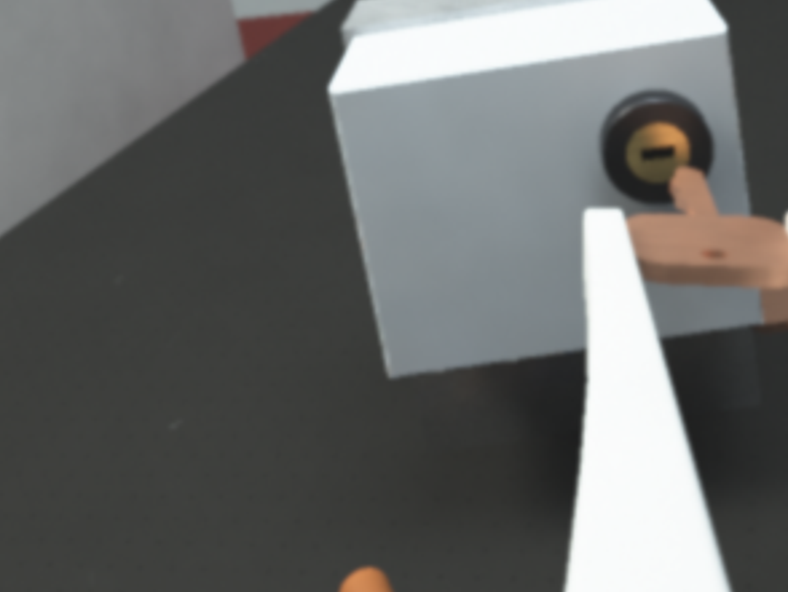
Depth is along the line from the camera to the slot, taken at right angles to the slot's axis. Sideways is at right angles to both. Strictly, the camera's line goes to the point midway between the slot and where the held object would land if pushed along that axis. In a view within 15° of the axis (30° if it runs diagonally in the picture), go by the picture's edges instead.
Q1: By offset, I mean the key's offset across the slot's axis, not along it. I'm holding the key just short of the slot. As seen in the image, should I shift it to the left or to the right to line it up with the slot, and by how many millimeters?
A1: To the left, 3.3 mm
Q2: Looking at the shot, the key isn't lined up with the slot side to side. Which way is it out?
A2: Right
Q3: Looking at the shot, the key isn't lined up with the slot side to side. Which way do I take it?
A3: Left
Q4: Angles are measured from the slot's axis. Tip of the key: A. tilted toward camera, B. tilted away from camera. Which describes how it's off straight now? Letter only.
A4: B
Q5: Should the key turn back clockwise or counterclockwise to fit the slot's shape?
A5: counterclockwise
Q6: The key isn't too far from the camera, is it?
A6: Yes, it is.
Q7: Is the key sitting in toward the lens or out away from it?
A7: out
